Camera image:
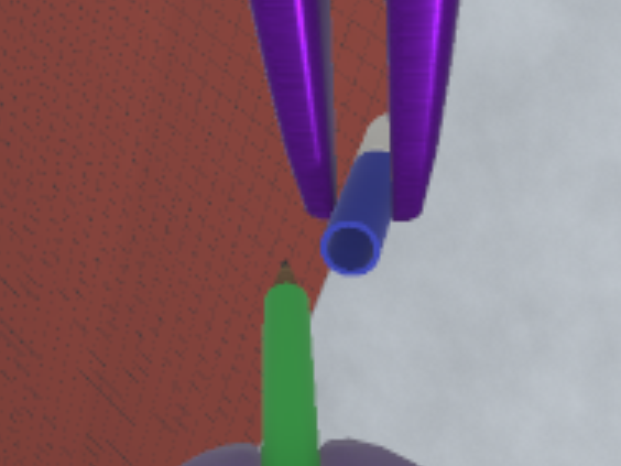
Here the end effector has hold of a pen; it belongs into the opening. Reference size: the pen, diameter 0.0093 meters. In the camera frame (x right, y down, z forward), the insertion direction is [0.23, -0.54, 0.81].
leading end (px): [285, 261]
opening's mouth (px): [350, 249]
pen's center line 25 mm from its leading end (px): [286, 311]
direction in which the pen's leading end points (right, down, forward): [0.02, -0.52, 0.86]
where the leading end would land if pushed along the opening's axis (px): [287, 256]

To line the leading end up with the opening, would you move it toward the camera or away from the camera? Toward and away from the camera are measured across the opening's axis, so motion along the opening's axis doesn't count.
toward

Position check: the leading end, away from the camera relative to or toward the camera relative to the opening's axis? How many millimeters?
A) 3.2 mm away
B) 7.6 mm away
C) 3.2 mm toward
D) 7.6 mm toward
B

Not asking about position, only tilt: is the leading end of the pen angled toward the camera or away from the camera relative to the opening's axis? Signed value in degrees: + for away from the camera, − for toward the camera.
7

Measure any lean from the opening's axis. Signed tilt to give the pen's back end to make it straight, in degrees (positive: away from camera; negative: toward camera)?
+7°

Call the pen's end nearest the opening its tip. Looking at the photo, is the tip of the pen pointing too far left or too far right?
It's pointing too far left.
